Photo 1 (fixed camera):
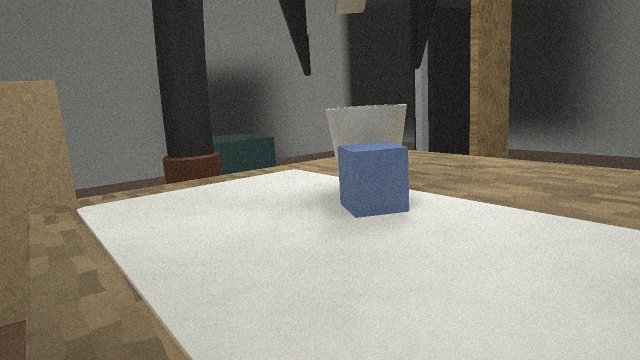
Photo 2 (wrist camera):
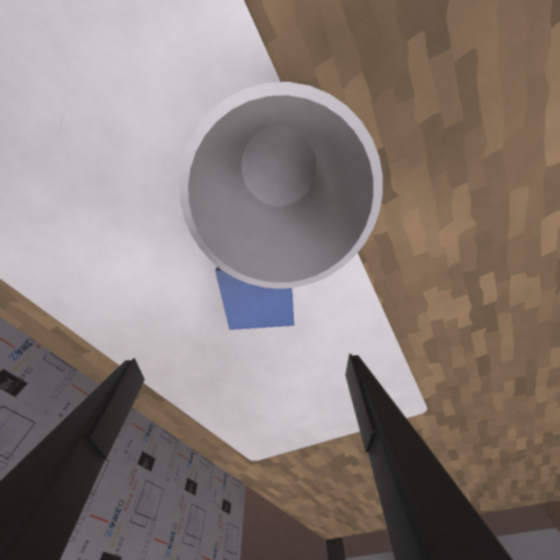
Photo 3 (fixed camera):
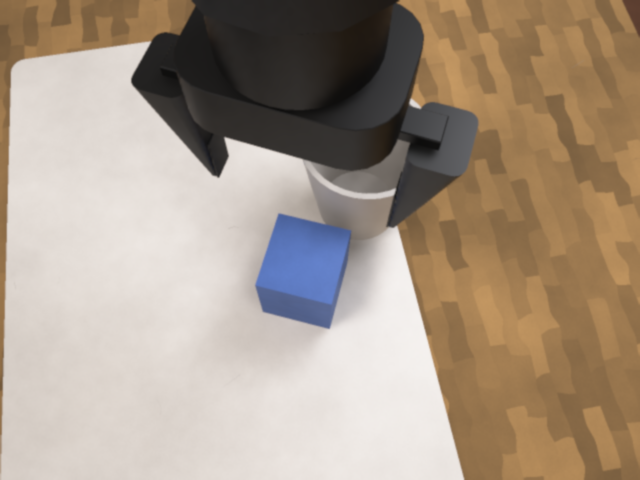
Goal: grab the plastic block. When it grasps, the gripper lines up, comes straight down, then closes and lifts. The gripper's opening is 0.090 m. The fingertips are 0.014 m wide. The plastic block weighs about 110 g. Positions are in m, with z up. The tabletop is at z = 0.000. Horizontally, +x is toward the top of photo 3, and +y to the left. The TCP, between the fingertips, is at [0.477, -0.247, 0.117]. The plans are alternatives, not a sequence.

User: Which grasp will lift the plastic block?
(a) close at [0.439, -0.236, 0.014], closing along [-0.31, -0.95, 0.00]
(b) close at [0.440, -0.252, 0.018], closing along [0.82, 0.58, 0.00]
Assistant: (a)

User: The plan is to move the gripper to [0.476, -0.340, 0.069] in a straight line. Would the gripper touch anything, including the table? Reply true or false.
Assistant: true

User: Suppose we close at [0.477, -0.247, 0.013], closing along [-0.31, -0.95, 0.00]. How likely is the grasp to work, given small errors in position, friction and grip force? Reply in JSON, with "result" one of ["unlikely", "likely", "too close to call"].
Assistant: {"result": "likely"}

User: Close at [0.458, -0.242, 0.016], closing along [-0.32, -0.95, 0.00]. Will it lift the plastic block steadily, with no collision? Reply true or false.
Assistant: true

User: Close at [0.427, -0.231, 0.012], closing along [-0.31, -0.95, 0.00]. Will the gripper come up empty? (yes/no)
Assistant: yes

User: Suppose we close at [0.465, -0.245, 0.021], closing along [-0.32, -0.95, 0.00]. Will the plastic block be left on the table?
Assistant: No

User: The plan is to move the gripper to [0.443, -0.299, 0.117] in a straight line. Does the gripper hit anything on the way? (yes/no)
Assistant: no
